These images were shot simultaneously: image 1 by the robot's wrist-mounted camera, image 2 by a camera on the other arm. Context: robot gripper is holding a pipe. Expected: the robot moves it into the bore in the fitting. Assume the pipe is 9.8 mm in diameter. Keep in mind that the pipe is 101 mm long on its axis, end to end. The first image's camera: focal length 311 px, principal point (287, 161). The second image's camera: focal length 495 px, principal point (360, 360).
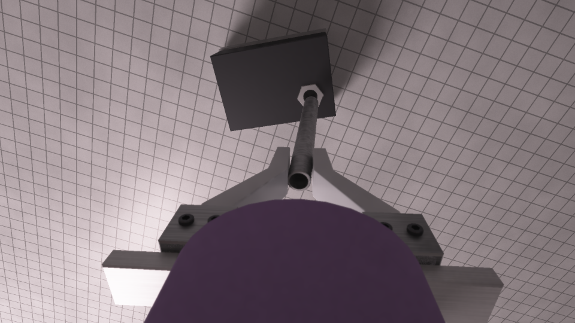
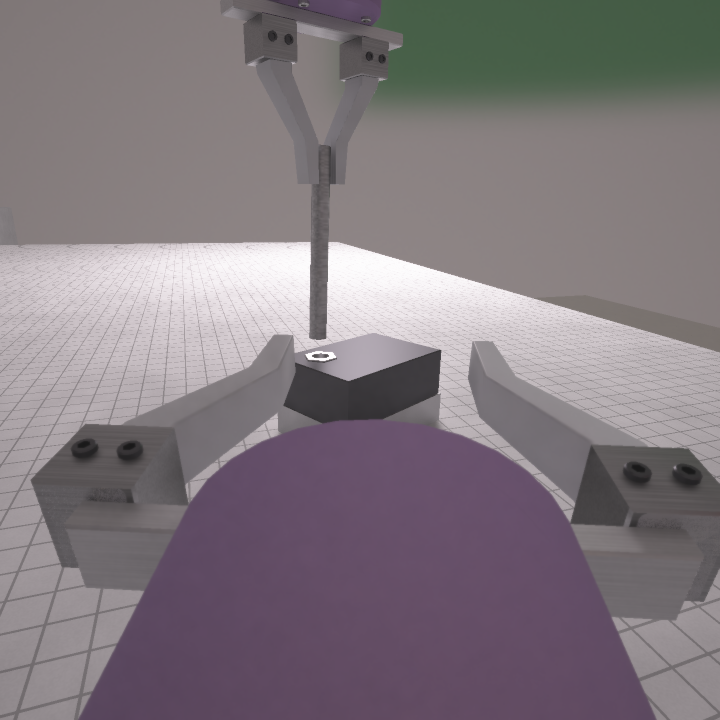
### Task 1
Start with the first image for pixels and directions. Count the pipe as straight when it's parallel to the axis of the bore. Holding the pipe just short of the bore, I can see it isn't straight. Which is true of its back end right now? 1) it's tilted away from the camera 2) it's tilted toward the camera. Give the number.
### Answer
1
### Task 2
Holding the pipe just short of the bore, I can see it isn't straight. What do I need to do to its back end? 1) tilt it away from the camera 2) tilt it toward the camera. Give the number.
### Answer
2
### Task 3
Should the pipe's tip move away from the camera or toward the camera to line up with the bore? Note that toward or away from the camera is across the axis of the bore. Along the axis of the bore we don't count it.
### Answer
toward
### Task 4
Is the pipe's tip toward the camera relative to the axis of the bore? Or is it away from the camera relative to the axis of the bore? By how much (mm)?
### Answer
away, 2 mm
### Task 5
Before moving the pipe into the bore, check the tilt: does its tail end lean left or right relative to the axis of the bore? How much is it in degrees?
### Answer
left, 3°
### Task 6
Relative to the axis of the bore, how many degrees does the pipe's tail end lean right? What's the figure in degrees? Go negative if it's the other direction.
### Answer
-3
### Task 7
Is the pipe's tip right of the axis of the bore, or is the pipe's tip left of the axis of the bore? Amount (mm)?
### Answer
right, 1 mm
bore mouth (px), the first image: (310, 96)
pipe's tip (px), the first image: (311, 103)
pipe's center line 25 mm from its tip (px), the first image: (309, 115)
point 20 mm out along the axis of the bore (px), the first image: (310, 104)
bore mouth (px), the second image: (320, 355)
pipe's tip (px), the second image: (317, 337)
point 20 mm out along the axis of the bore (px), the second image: (320, 321)
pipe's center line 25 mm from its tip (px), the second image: (318, 293)
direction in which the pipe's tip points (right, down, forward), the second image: [-0.04, 0.97, 0.25]
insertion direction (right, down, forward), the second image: [-0.02, 0.95, 0.31]
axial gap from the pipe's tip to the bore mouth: 10 mm
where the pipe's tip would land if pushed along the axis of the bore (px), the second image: (317, 355)
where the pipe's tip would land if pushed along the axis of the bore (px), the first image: (311, 99)
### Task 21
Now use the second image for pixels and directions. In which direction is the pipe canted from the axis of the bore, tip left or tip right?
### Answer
left
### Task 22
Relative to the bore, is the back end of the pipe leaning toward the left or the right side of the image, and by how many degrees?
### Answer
Toward the right side, 2 degrees
